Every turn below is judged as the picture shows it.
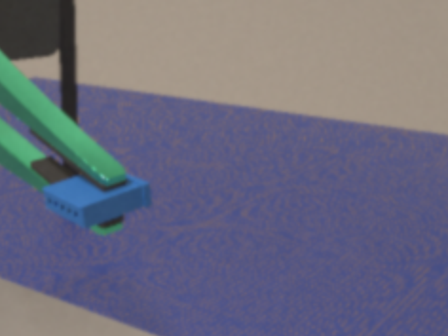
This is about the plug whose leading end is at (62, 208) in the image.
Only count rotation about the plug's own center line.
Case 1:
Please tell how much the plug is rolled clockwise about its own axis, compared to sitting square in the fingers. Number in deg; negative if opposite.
-13
